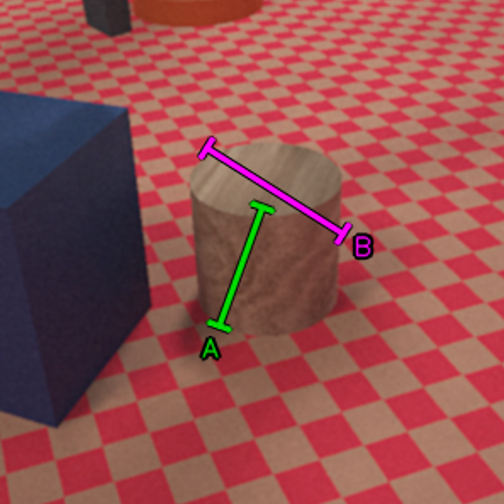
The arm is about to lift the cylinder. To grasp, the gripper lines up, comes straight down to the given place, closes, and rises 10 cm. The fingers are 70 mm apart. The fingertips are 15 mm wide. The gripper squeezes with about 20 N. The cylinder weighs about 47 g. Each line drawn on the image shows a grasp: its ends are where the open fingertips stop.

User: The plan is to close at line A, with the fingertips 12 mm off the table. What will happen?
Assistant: It's held firmly, and lifts cleanly.
